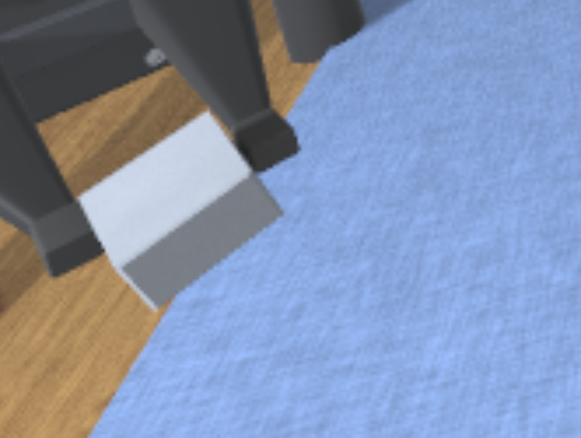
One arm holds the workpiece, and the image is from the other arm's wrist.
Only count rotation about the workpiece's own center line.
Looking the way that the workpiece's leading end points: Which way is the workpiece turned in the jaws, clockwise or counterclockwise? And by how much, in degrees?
14 degrees clockwise
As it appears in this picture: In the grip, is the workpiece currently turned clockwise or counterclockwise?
counterclockwise
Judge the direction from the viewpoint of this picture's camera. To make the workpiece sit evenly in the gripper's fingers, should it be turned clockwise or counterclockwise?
clockwise
